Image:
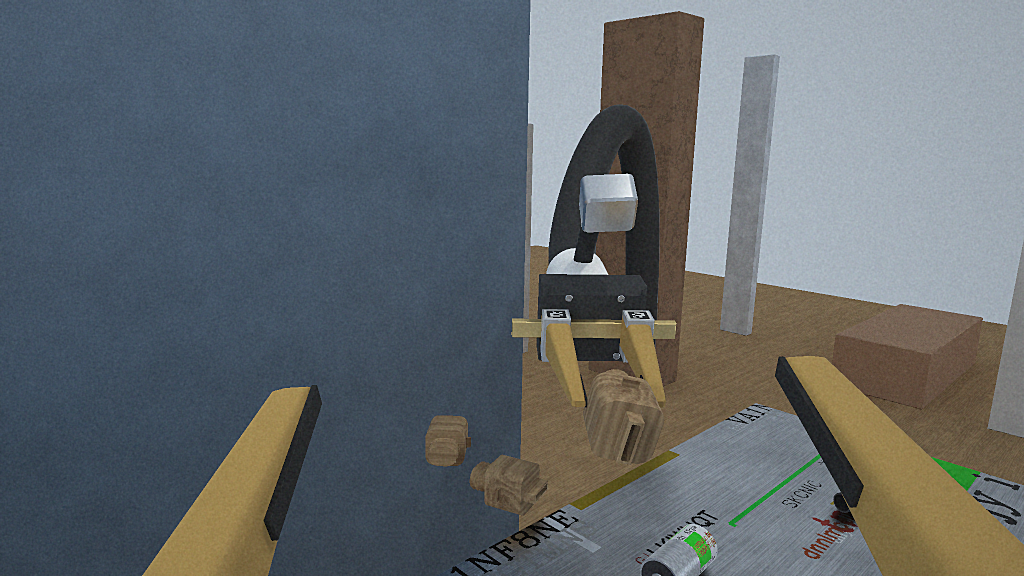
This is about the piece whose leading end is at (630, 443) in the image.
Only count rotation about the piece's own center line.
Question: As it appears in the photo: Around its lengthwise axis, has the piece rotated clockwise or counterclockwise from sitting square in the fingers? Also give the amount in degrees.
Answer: Clockwise, 12°
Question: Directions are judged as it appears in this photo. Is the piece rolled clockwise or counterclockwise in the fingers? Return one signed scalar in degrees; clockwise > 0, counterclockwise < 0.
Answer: 12
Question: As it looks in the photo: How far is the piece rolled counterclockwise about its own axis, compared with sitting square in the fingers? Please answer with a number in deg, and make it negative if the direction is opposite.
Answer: -12
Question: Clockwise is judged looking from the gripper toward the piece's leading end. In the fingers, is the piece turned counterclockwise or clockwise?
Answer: Counterclockwise
